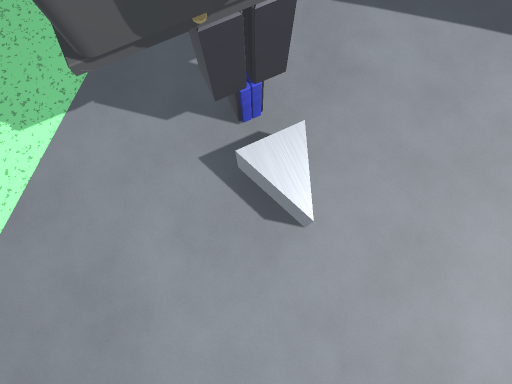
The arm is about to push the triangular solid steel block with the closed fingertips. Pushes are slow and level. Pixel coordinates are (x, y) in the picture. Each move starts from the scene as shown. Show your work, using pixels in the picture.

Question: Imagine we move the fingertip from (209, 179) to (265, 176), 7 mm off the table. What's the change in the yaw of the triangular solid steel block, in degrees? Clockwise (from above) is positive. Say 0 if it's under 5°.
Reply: Center of mass: (282, 170)
Looking along the push, its line passes 1 mm right of the center of mass.
The fingertip meets that side 44° from head-on, so it slides along it, and the force ends up left of the center of mass.
That turns it clockwise.
Answer: 22

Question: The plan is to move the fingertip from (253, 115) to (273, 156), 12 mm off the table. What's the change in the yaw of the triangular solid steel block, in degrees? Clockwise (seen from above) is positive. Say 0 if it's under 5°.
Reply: Center of mass: (282, 170)
The line of the push goes through the center of mass.
That leaves almost no lever to turn it.
Answer: 0

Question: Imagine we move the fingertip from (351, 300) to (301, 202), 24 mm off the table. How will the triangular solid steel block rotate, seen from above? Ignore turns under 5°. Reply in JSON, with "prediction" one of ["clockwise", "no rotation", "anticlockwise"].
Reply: Center of mass: (282, 170)
The line of the push goes through the center of mass.
That leaves almost no lever to turn it.
Answer: {"prediction": "no rotation"}

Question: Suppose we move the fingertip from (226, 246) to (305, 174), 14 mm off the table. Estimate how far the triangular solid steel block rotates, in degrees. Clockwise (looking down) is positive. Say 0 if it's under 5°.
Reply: Center of mass: (282, 170)
Looking along the push, its line passes 10 mm right of the center of mass.
Pushing on the right turns it counterclockwise.
Answer: -63

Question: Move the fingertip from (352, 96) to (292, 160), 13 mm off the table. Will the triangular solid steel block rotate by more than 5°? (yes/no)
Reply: Center of mass: (282, 170)
The line of the push goes through the center of mass.
The fingertip meets that side 44° from head-on, so it slides along it, and the force ends up right of the center of mass.
That turns it counterclockwise.
Answer: yes

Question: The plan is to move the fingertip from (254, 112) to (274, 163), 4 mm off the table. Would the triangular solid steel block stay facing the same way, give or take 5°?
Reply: Center of mass: (282, 170)
Looking along the push, its line passes 1 mm right of the center of mass.
That leaves almost no lever to turn it.
Answer: Yes
